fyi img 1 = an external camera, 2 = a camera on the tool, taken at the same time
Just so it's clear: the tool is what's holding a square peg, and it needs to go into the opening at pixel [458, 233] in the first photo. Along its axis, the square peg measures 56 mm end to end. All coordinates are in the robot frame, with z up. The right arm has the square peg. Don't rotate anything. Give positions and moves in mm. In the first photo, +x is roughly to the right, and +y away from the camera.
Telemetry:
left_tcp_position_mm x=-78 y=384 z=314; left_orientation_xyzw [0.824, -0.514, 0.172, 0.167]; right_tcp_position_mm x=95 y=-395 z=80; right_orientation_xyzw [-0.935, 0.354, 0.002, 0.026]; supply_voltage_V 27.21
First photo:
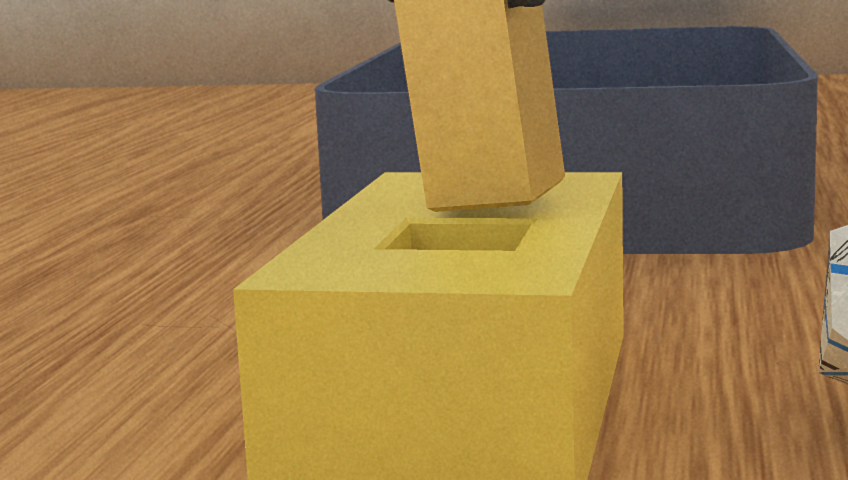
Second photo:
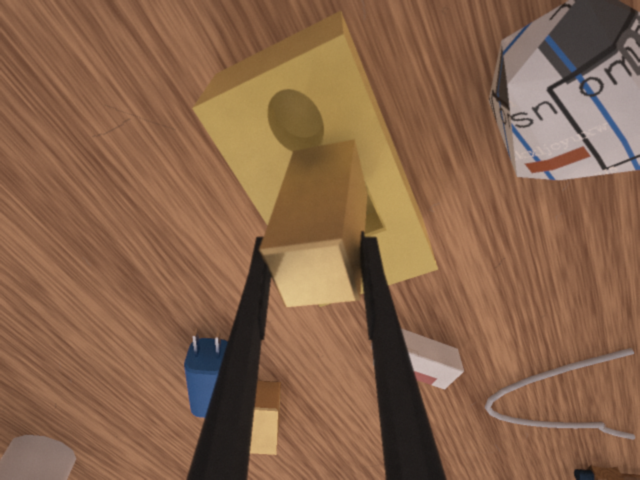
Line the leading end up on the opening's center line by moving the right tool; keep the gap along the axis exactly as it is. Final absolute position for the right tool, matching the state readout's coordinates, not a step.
x=85 y=-414 z=80
